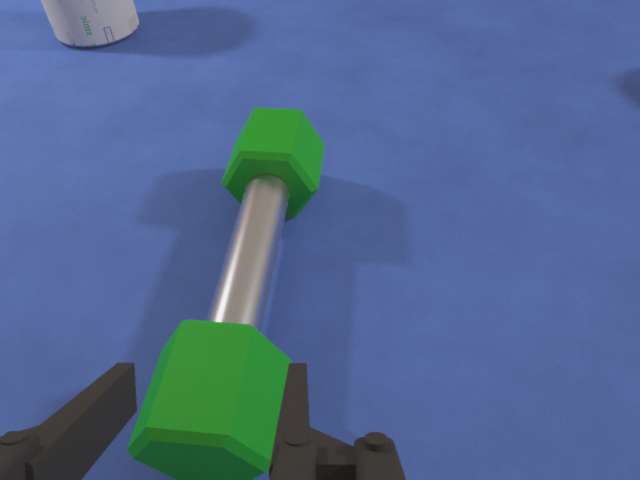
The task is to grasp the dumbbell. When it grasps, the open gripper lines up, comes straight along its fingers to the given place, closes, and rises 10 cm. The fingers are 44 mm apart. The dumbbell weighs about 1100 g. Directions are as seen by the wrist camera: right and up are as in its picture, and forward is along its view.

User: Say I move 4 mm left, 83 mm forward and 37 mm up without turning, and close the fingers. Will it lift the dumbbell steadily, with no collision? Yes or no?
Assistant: No

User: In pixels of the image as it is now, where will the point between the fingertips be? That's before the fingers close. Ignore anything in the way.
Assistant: [243, 251]

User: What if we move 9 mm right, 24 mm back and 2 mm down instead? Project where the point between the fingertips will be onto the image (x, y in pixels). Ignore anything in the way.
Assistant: [230, 426]
